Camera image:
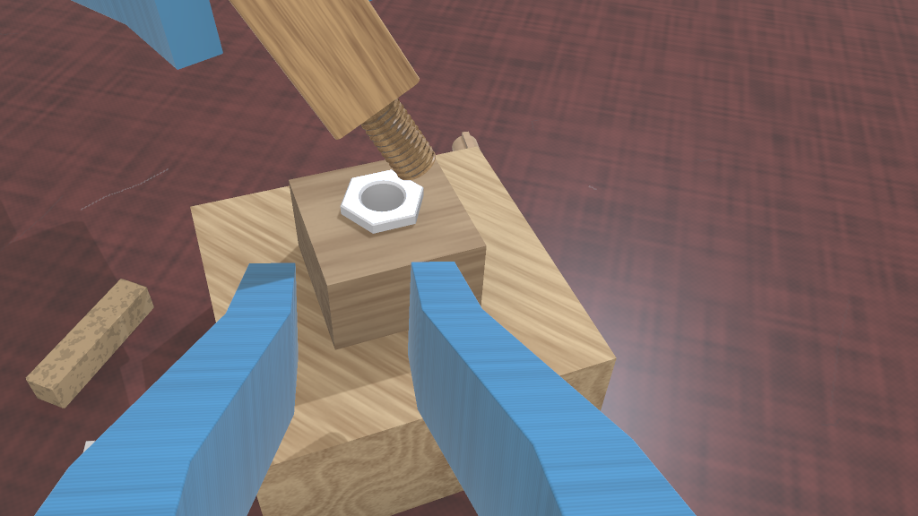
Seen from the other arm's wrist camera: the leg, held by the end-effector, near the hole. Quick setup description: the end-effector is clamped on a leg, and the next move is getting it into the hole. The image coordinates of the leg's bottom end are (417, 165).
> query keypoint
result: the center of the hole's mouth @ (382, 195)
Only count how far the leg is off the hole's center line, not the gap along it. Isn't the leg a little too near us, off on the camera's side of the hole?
Yes

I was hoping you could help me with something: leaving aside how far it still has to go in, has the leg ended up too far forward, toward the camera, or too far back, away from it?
forward

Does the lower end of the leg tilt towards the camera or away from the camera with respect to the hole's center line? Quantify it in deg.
3° towards

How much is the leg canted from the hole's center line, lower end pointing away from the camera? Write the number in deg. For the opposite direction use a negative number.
-3

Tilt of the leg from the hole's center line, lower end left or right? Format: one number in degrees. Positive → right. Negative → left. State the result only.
+30

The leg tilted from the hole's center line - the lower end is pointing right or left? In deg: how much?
30° right

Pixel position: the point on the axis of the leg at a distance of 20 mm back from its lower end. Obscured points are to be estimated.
(368, 96)

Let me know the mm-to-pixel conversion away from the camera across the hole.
2.5

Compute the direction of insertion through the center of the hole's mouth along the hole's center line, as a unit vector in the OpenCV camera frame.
[-0.04, 0.70, 0.71]

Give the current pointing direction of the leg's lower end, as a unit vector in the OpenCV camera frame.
[0.46, 0.63, 0.62]

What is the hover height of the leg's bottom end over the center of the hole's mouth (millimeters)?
26

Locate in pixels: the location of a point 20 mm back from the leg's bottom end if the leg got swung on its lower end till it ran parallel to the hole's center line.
(417, 88)

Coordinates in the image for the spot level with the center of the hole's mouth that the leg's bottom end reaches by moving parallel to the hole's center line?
(417, 249)

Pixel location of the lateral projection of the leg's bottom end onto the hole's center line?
(379, 112)
